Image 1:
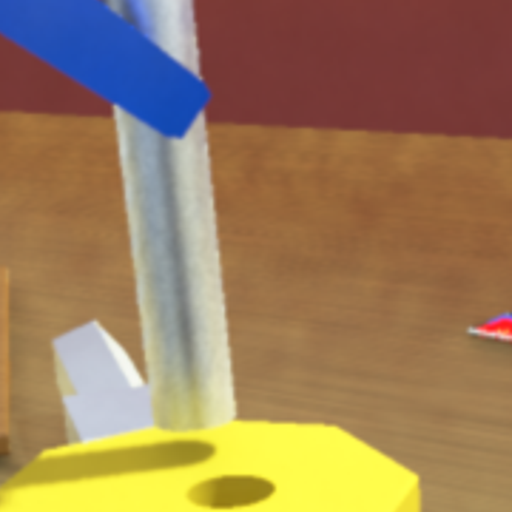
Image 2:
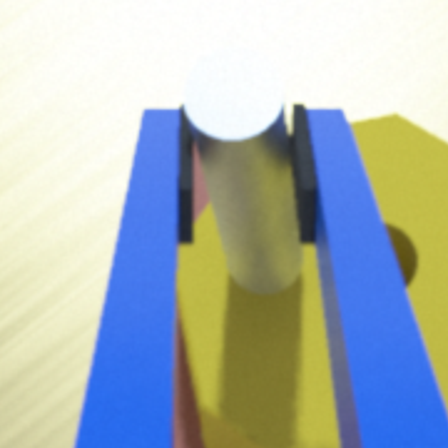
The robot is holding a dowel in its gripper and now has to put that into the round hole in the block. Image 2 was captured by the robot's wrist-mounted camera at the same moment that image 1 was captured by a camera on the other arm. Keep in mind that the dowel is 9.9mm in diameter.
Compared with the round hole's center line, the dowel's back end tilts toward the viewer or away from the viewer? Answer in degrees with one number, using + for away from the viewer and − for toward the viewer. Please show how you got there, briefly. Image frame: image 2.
Lower end at [265, 256]
50 mm back along its center line: [235, 100]
If it were straight, that would be at [269, 94]
The difference has a component of 10.1 px toward the viewer
At about 9.2 px/mm, that's 10.1 / 9.2 = 1.1 mm
Its back end leans asin(1.1 / 50) = 1° that way, so its lower end points away from the viewer
Final answer: -1
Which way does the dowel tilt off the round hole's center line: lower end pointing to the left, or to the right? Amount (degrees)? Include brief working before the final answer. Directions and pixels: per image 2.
Lower end at [265, 256]
50 mm back along its center line: [235, 100]
If it were straight, that would be at [269, 94]
The difference has a component of 32.9 px to the left
At about 10.06 px/mm, that's 32.9 / 10.06 = 3.3 mm
Its back end leans asin(3.3 / 50) = 4° that way, so its lower end points to the right
Final answer: 4 degrees right
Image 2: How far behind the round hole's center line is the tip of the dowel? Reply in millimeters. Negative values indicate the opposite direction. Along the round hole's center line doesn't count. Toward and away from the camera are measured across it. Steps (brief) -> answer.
Image 2: lower end at [265, 256], round hole at [378, 259]
Image 1: lower end at [194, 419], round hole at [230, 491]
Let g be the gap along the axis, d the offset away from image 2's camera, and s the offset to the right in image 2
s ≈ -14.4 mm
In image 2 it looks -3.0 mm out along the axis: 0.33 g + 0.94 d + 0.1 s = -3.0
In image 1 it looks 8.9 mm out along the axis: 0.93 g + 0.01 d - 0.37 s = 8.9
Solving: g = 3.9 mm, d = -3.0 mm
Final answer: -3.0
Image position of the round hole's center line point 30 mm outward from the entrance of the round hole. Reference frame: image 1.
[209, 229]
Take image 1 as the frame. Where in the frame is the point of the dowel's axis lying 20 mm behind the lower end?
[175, 253]
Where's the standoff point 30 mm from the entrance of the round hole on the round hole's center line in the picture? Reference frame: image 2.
[397, 174]
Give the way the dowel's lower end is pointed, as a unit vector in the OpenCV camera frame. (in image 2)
[0.10, 0.44, 0.89]
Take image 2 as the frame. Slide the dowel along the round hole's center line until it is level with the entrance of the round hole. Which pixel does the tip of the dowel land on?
[264, 266]
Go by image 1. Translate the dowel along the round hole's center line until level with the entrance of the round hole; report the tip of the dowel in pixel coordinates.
[197, 450]
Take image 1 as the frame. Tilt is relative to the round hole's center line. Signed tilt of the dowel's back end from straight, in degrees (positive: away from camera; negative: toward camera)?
+4°
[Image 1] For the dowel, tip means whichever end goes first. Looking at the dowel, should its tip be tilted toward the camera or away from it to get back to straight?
away
